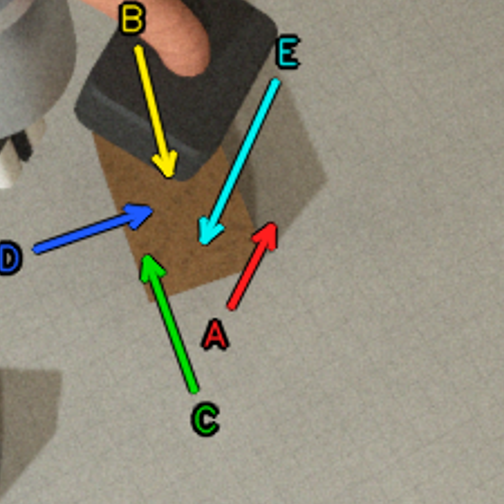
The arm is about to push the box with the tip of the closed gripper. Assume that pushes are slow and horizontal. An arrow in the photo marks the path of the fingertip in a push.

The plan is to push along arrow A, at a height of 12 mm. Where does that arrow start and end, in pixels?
From (231, 306) to (271, 227)

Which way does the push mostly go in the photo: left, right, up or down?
up

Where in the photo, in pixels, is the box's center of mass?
(175, 200)

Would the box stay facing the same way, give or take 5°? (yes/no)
no
